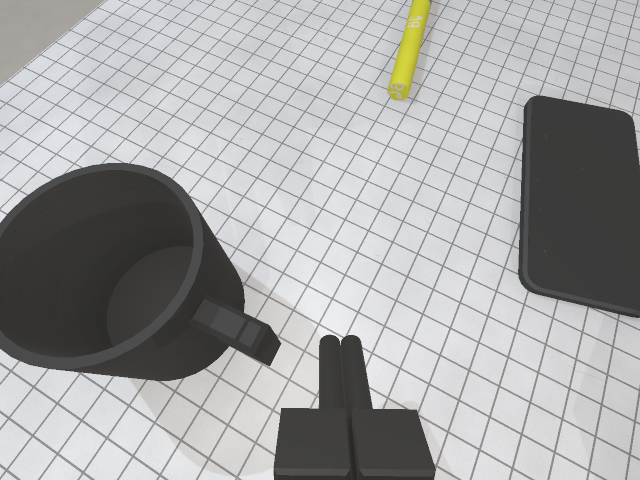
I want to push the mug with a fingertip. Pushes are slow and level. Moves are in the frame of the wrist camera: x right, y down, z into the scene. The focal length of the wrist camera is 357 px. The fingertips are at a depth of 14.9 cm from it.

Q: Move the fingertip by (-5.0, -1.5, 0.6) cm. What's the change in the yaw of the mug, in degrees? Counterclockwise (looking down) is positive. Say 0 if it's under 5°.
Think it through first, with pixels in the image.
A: The push goes from (339, 354) to (222, 315).
In the image, it goes mostly left.
The center of mass is at (159, 295). Projected to the push's height, it's at (148, 287).
The push's line passes through the center of mass.
Pushing left, through the center of mass, slides it with almost no turn.
Answer: 0
